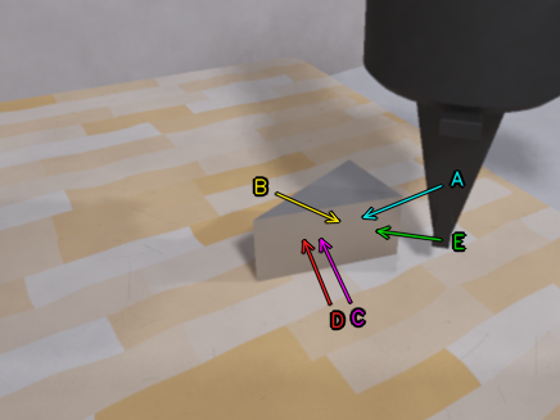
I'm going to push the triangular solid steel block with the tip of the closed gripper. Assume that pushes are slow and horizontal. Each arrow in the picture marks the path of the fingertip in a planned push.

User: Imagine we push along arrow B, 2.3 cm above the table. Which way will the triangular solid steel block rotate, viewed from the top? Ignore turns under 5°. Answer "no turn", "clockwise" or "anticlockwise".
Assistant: anticlockwise

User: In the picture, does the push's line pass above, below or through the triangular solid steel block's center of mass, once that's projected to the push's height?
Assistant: Below it

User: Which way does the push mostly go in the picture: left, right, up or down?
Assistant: right

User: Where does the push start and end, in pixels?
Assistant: From (276, 193) to (338, 221)
